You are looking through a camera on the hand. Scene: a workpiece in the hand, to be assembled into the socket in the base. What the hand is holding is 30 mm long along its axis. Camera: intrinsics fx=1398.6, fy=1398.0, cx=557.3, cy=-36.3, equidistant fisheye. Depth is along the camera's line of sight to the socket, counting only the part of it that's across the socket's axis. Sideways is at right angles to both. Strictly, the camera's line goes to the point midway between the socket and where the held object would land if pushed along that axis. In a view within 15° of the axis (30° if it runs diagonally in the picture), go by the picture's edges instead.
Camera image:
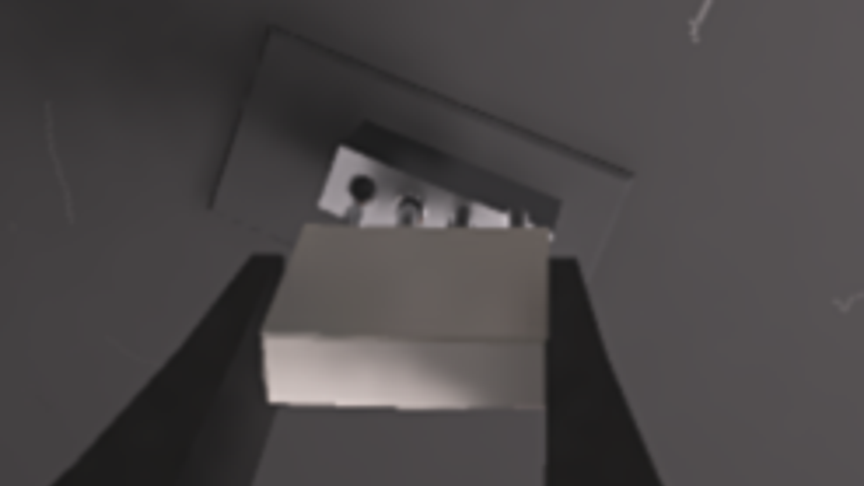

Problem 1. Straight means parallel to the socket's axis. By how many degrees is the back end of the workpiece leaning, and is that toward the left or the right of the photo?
7°, toward the right.
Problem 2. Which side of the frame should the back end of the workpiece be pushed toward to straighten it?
Left
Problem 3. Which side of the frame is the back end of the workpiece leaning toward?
Right
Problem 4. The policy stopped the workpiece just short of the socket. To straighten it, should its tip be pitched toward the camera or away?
Its tip should be pitched away from the camera.
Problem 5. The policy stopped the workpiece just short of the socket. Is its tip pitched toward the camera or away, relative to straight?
Its tip is pitched toward the camera.
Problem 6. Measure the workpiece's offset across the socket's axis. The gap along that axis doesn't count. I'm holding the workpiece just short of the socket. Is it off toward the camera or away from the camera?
It's off toward the camera.
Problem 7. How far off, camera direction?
1.5 mm too close to the camera.
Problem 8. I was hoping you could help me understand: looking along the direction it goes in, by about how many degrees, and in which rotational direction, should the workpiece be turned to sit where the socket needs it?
21° clockwise
